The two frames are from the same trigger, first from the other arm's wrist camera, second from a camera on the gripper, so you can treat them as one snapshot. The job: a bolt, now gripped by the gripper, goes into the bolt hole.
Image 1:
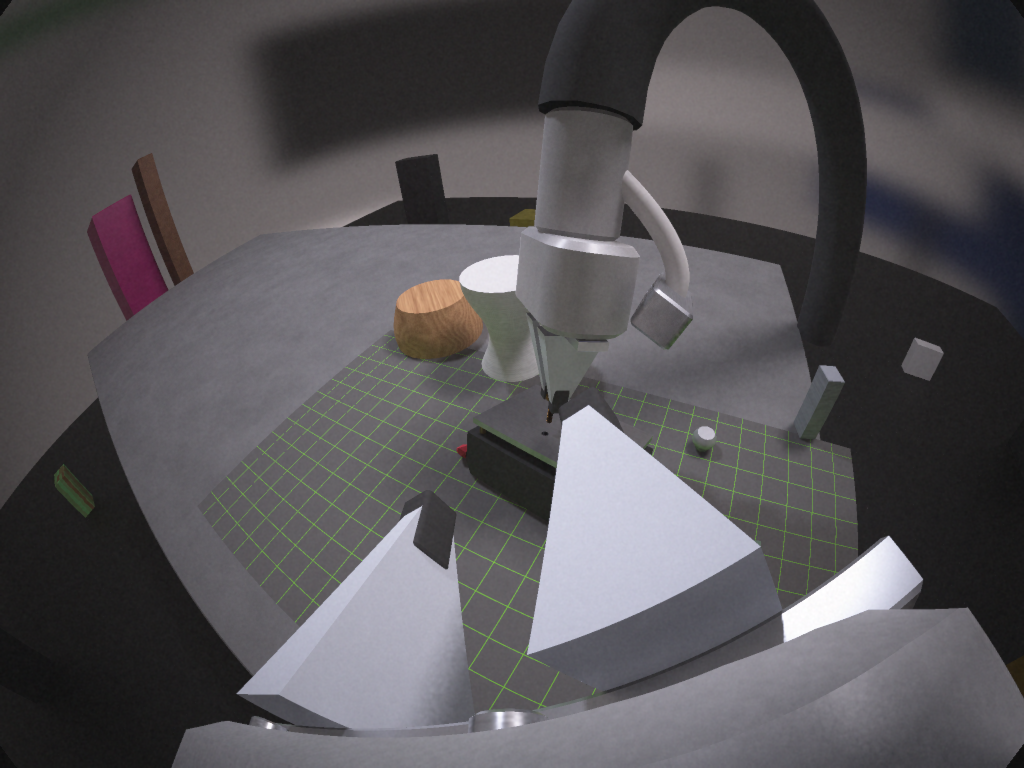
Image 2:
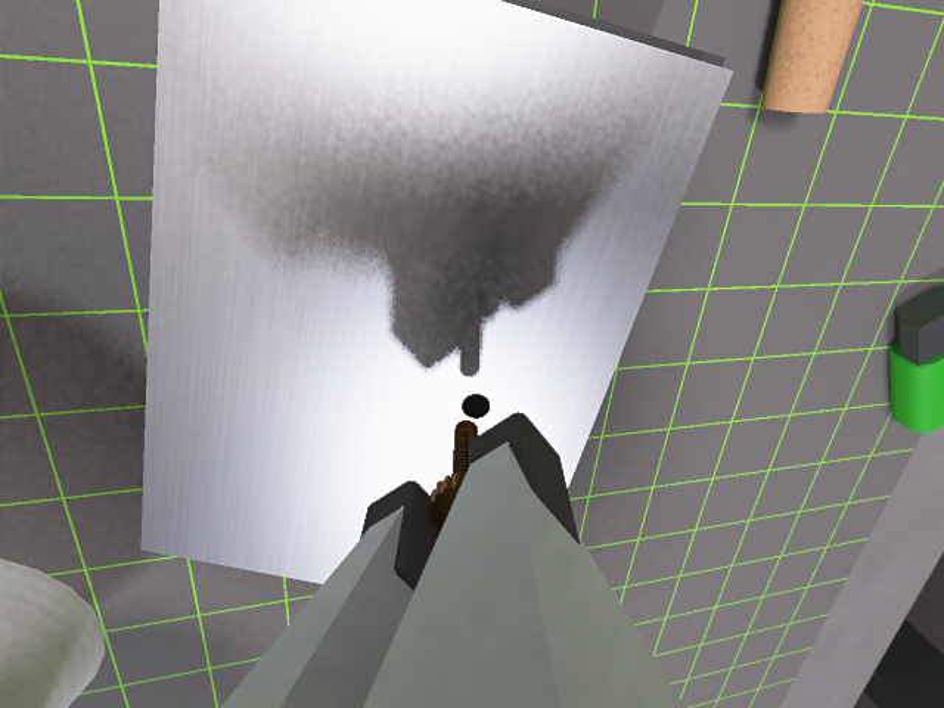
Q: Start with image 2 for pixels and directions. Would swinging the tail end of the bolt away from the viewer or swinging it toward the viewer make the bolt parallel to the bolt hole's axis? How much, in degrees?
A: 0.0°
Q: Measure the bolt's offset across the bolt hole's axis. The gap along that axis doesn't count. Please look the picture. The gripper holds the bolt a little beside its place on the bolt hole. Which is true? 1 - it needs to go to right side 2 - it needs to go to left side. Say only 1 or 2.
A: 1
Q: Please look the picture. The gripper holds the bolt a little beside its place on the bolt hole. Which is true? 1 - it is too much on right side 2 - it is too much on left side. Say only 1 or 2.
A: 2
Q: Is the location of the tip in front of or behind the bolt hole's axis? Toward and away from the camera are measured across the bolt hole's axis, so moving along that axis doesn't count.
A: in front
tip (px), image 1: [548, 421]
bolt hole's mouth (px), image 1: [545, 433]
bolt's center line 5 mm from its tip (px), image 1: [549, 415]
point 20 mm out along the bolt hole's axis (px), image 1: [548, 409]
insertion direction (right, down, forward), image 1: [-0.08, 0.89, 0.45]
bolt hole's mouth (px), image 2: [476, 406]
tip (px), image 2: [466, 429]
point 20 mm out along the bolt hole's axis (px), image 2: [476, 472]
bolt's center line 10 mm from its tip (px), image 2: [465, 464]
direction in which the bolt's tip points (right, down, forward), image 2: [0.00, -0.42, 0.91]
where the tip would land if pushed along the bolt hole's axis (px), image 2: [466, 401]
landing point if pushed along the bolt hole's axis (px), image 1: [547, 432]
